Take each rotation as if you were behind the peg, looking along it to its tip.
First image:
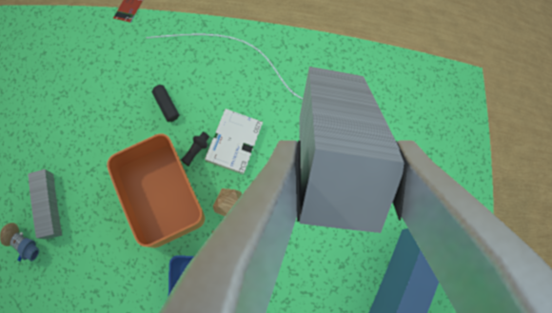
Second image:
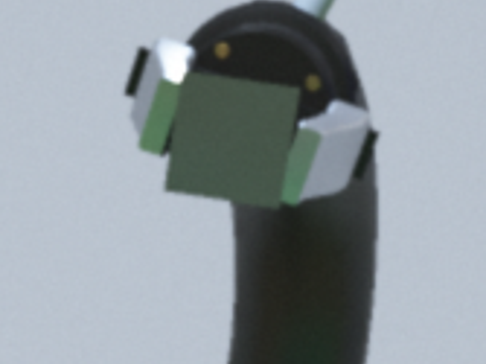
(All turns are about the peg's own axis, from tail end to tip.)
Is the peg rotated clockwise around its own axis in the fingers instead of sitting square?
yes

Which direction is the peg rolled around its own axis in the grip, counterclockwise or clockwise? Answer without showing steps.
clockwise

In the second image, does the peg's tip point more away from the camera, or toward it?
toward
